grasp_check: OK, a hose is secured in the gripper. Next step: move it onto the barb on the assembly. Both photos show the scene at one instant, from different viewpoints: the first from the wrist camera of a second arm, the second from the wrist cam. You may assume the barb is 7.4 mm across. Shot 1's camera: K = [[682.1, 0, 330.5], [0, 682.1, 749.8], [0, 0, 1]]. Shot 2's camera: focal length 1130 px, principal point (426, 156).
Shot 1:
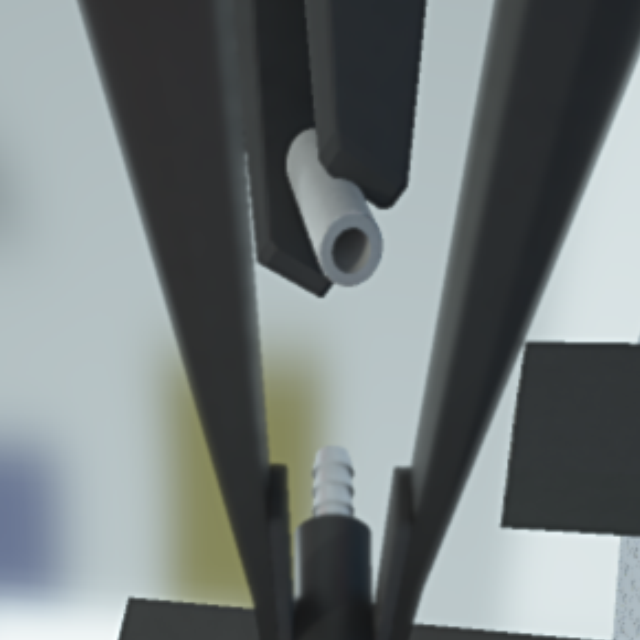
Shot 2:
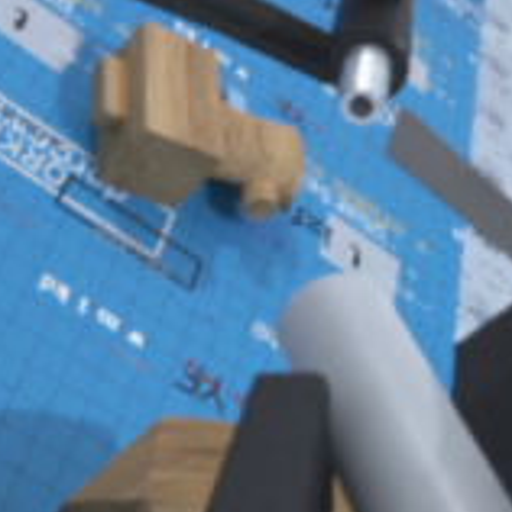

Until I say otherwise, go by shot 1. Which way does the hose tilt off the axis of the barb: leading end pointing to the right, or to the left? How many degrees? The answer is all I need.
Right, 11°

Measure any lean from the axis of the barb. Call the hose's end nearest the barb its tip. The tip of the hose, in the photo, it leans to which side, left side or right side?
right

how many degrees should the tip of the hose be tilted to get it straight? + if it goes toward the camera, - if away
-20°

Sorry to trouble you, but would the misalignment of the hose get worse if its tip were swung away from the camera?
No

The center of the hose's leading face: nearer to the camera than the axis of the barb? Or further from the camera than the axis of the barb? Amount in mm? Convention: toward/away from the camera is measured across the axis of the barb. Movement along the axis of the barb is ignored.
Further, 2.1 mm

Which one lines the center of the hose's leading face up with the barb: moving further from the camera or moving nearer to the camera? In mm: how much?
Nearer, 2.1 mm

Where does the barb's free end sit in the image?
(333, 455)

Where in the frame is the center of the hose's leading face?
(351, 251)

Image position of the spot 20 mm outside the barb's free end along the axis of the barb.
(333, 358)

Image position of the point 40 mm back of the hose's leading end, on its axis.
(317, 170)

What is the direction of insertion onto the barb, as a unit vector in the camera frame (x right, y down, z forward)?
[0.00, 0.98, -0.21]

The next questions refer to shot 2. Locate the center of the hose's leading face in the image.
(332, 320)

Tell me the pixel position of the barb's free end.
(360, 106)

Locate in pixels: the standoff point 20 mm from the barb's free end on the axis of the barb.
(350, 173)

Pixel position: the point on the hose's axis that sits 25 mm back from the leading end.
(416, 482)

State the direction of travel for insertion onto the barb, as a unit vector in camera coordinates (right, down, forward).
[0.01, -0.46, 0.89]

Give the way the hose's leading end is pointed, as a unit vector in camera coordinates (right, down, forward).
[-0.37, -0.47, 0.80]

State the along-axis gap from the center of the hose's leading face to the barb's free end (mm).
45.9 mm

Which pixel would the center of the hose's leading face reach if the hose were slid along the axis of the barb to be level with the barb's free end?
(359, 132)

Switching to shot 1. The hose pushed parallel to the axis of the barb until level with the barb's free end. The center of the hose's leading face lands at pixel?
(352, 463)

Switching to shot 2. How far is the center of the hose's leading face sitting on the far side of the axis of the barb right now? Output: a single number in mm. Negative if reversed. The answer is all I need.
4.0

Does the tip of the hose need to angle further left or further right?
Further right

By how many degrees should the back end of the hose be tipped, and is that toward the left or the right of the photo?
22°, toward the left.
